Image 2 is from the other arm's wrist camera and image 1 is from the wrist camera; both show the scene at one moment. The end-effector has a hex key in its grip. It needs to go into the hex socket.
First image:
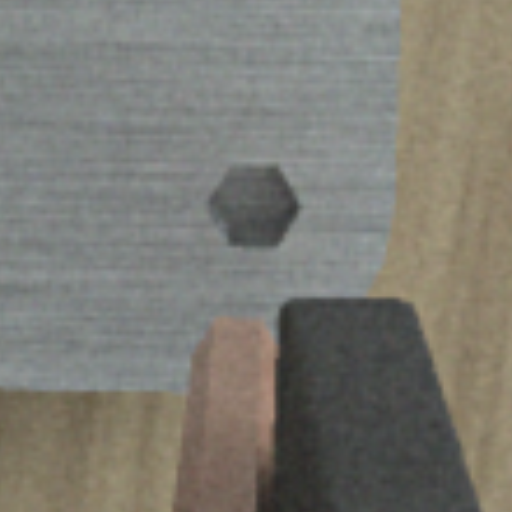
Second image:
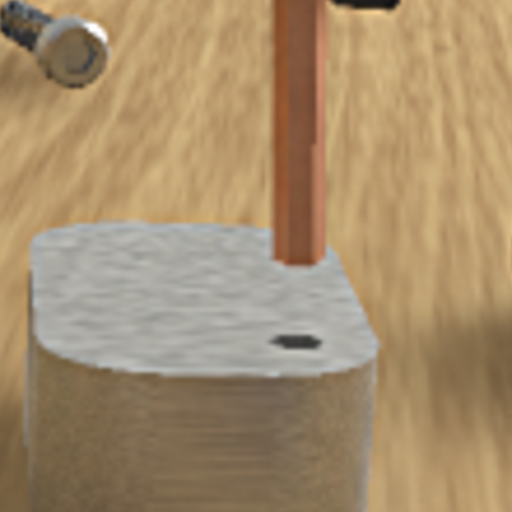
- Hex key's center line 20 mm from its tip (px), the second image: (299, 61)
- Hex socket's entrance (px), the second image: (296, 341)

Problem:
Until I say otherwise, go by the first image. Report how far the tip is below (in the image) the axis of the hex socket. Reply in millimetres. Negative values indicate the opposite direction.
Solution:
6.6

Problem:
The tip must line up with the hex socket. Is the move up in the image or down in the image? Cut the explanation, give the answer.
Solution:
Up
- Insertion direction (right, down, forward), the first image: [0.03, -0.18, 0.98]
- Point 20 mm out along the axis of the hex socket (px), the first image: (268, 280)
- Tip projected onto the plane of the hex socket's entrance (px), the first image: (232, 312)

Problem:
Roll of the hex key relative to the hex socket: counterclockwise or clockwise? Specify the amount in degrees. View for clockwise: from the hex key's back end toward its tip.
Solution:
0°

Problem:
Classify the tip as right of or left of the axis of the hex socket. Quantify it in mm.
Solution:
Left, 1.2 mm

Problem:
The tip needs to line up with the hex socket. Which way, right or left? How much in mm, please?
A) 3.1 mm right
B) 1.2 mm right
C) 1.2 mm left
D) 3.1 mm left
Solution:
B
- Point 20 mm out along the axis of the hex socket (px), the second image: (308, 150)
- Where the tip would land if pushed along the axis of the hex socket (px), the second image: (292, 360)

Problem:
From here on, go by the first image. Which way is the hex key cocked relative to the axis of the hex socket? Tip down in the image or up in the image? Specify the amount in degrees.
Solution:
0°
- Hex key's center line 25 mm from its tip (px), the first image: (229, 479)
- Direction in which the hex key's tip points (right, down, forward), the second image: [-0.02, 0.95, 0.30]

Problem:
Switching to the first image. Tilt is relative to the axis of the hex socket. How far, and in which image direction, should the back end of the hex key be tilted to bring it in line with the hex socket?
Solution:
3° to the right

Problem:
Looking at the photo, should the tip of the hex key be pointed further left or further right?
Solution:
It should be pointed further left.
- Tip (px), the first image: (237, 354)
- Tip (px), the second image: (298, 261)
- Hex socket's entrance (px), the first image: (253, 207)

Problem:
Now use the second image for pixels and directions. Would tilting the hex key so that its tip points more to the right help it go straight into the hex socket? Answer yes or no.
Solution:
no

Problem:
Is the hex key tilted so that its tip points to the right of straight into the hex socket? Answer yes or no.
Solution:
yes
